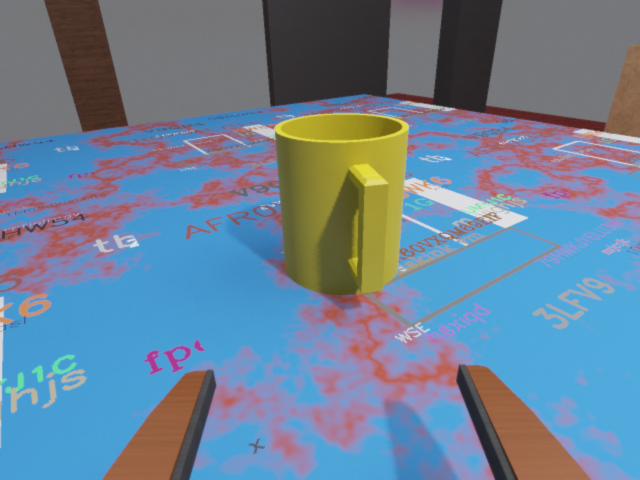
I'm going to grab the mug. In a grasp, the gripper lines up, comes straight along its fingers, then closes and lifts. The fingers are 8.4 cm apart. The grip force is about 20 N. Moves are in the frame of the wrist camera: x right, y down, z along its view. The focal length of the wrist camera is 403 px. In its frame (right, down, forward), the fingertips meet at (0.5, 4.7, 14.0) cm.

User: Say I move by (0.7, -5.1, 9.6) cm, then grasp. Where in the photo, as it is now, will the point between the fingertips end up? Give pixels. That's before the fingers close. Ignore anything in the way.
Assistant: (341, 232)

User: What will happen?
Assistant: It's held firmly, and lifts cleanly.
